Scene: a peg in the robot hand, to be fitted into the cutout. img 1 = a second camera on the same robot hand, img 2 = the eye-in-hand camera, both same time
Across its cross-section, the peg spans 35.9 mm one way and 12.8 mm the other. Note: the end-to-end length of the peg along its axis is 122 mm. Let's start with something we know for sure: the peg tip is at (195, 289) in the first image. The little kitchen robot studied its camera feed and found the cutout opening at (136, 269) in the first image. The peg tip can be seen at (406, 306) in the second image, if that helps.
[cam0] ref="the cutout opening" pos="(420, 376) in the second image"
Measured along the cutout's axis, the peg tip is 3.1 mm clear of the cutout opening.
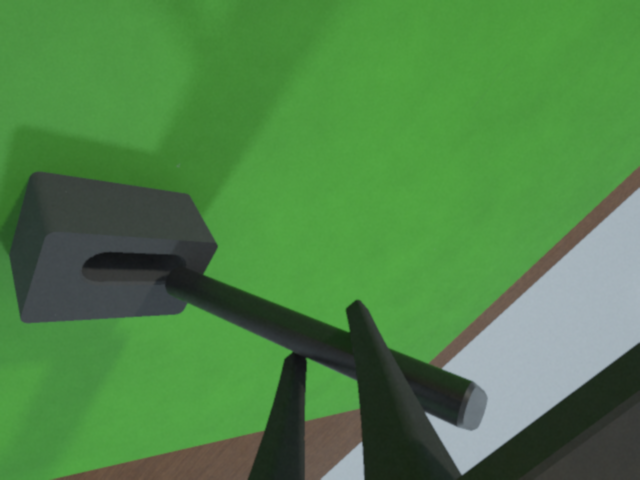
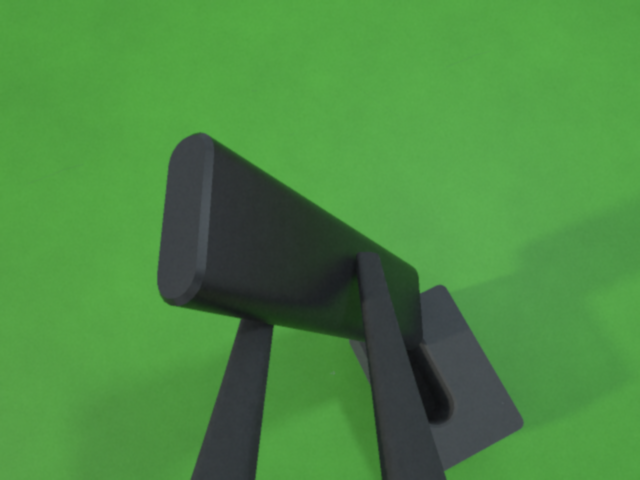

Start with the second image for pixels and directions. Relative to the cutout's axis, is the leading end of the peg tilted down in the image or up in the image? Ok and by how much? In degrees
Up, 1 degree
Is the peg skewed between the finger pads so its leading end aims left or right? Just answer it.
Right
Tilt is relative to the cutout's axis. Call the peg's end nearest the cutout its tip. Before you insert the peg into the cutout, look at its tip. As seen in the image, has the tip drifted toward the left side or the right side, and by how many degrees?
The right side, 31 degrees
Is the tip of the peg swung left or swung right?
It's swung right.
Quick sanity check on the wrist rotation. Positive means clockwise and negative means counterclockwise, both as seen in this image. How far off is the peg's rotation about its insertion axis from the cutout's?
26°
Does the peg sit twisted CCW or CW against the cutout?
It sits twisted 26° CW.
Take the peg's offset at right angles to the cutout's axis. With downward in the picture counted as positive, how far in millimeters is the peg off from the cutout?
-28.1 mm
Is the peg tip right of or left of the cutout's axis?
Left
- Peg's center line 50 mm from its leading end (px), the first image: (283, 326)
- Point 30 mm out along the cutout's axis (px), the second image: (440, 372)
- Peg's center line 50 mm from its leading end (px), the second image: (352, 283)
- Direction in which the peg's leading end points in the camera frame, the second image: [0.52, 0.25, 0.82]
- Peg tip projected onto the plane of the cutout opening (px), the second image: (405, 307)
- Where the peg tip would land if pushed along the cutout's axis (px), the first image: (192, 283)
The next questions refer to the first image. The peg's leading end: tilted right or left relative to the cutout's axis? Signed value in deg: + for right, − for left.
-26
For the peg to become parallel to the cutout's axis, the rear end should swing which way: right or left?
Left
